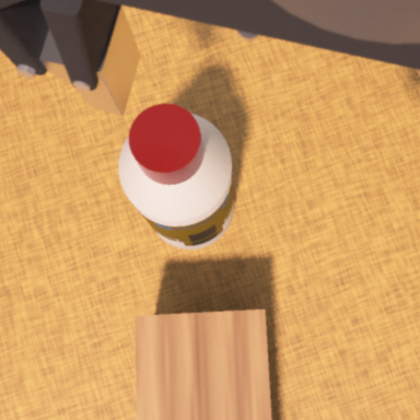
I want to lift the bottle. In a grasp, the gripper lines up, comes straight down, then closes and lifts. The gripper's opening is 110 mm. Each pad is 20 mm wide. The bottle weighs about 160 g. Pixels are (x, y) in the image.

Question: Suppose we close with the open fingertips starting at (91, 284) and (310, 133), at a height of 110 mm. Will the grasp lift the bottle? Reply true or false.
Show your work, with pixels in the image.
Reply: Way in: clear.
Between the pads: nothing. They close 1 mm to the side of it.
Answer: false
